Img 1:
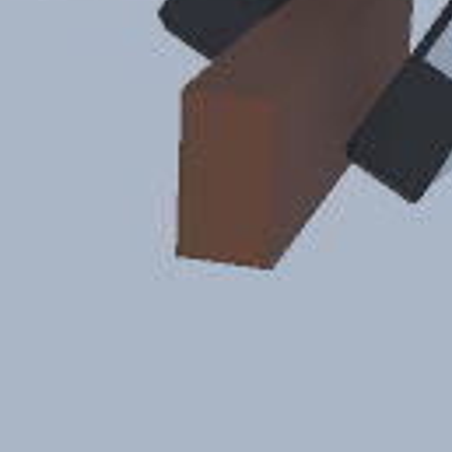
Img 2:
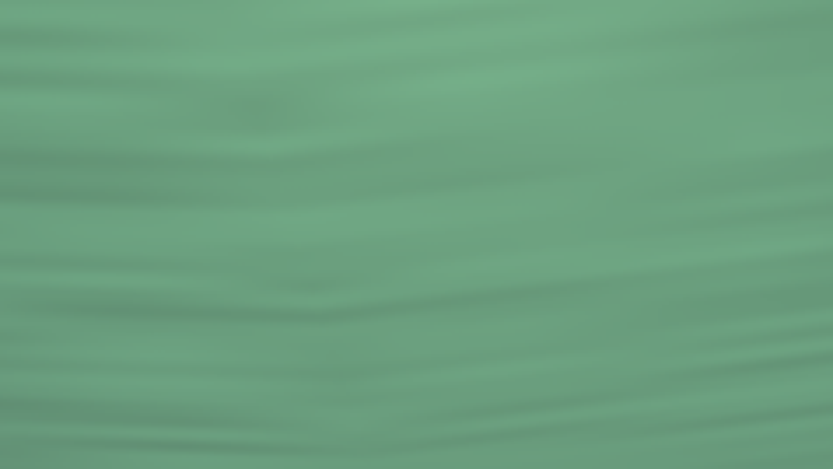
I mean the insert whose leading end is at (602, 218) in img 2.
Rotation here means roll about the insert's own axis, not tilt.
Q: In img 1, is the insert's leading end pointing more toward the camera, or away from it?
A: toward
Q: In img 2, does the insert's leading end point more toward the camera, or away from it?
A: away
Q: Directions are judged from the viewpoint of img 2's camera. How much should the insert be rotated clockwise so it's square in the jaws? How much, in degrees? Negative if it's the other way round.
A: -29
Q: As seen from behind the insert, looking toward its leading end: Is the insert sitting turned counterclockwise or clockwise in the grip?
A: clockwise
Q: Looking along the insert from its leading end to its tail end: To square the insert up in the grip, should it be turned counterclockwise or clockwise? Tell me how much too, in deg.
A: 29 degrees clockwise
